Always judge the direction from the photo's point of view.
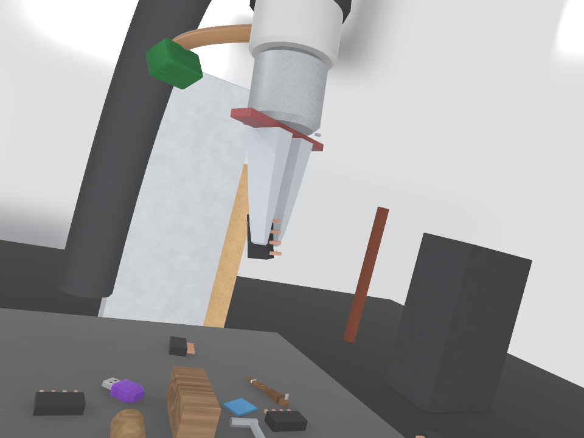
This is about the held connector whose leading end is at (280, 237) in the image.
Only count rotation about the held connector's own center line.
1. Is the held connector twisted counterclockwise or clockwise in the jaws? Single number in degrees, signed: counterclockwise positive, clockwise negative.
10
